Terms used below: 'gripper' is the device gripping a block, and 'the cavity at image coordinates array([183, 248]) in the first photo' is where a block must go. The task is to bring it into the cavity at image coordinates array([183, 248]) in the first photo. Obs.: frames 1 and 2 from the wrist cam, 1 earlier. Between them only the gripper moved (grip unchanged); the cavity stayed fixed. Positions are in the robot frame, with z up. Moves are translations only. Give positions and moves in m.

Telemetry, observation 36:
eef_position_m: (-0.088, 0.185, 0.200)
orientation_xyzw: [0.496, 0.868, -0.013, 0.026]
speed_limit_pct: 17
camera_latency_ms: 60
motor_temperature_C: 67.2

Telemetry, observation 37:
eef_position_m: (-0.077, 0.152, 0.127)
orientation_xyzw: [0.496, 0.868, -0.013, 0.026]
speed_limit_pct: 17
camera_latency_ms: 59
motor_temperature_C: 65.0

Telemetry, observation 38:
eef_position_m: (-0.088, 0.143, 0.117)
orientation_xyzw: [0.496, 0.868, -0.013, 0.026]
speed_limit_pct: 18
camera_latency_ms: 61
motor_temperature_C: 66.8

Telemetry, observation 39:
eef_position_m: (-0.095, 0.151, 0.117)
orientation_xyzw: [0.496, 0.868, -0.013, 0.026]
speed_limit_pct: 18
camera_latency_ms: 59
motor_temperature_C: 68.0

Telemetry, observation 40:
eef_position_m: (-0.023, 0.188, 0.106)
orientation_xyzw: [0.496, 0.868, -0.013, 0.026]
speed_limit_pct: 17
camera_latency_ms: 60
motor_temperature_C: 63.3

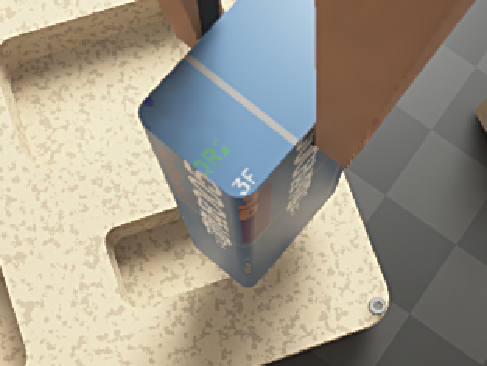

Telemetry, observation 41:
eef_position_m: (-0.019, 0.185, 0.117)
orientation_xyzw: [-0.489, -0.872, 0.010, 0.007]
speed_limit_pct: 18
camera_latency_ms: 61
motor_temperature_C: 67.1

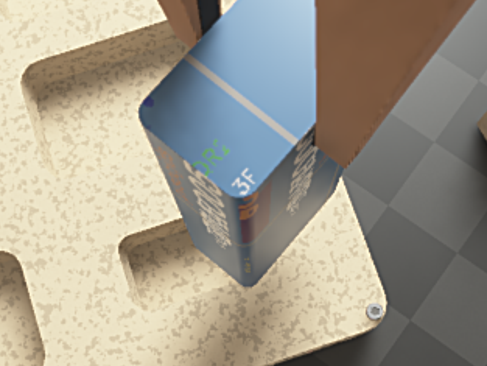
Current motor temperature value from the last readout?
67.1 C
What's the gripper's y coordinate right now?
0.185 m
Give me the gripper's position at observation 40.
(-0.023, 0.188, 0.106)
